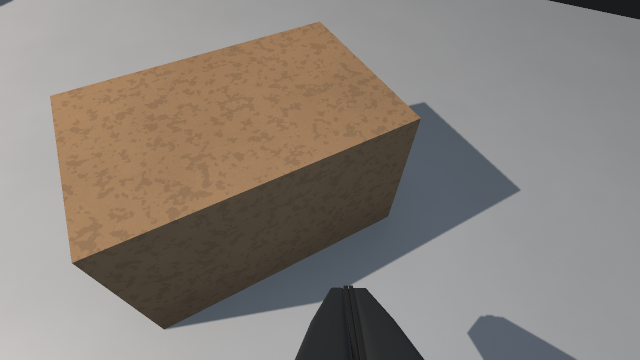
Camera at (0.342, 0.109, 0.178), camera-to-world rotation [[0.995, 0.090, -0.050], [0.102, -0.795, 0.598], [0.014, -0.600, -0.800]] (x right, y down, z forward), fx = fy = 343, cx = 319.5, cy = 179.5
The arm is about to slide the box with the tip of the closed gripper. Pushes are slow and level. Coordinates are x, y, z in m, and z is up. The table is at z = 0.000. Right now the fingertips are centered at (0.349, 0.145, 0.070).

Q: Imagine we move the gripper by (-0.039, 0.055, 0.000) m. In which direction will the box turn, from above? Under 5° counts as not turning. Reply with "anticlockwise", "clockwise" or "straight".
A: straight

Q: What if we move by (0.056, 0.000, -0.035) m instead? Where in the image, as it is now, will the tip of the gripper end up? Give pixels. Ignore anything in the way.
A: (484, 343)

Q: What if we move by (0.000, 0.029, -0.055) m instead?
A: (342, 275)

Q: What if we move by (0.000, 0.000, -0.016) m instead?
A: (343, 314)
